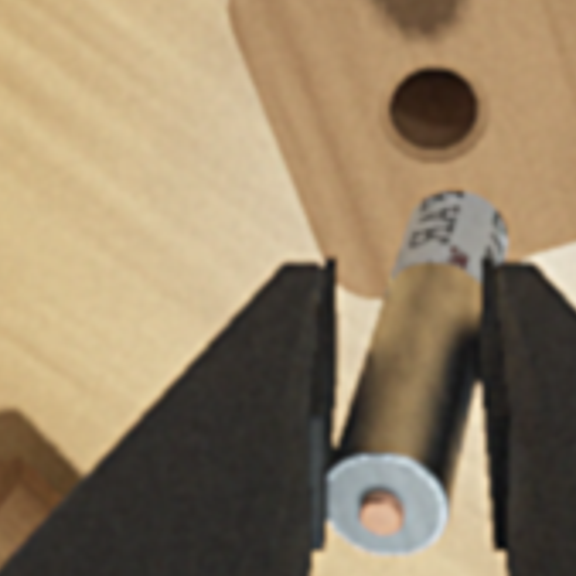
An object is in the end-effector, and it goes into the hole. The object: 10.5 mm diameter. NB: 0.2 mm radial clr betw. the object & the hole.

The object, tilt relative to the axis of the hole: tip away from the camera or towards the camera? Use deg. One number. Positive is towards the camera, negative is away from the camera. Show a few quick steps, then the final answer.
If it were straight, the object would be seen about 25° from end-on
It's seen about 31° from end-on
Its rear end leans 31 - 25 = 6° away from the camera, so its tip points towards the camera
So: +6
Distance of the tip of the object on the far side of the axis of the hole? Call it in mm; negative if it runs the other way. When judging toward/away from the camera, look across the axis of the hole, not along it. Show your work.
Tip at [458, 233], hole at [434, 112]
Gap along the axis ≈ 32.2 mm
Pushed straight in, it lands at [450, 120]
Its miss has a component of 9.1 px away from the camera
Scale that way ≈ 7.77 px/mm
Offset = 9.1 / 7.77 = 1.2 mm
So: +1.2
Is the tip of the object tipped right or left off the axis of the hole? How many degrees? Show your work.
Tip at [458, 233]
30 mm back along its center line: [411, 405]
If it were straight, that would be at [467, 379]
The difference has a component of 57.4 px left
At about 11.53 px/mm, that's 57.4 / 11.53 = 5.0 mm
Its rear end leans asin(5.0 / 30) = 10° that way, so its tip points right
So: right, 10 degrees
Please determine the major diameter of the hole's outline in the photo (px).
91 px
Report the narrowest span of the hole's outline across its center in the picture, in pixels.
84 px
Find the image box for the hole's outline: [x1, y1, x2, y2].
[388, 69, 479, 154]
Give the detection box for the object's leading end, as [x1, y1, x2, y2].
[409, 190, 506, 275]
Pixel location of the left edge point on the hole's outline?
[388, 114]
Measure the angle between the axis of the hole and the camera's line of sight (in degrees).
21 degrees
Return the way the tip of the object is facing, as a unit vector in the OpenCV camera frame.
[0.16, -0.46, 0.87]
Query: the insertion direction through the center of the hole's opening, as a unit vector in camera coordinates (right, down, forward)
[0.00, -0.38, 0.93]
